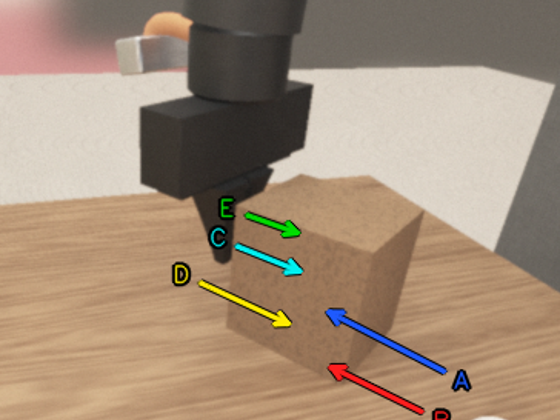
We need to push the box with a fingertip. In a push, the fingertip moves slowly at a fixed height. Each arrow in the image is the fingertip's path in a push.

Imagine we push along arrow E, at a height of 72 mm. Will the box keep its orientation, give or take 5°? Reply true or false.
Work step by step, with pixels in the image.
The push goes from (247, 215) to (297, 232).
In the image, it goes mostly right.
The center of mass is at (319, 271). Projected to the push's height, it's at (325, 242).
The push's line passes through the center of mass.
Pushing right, through the center of mass, slides it with almost no turn.
Answer: true
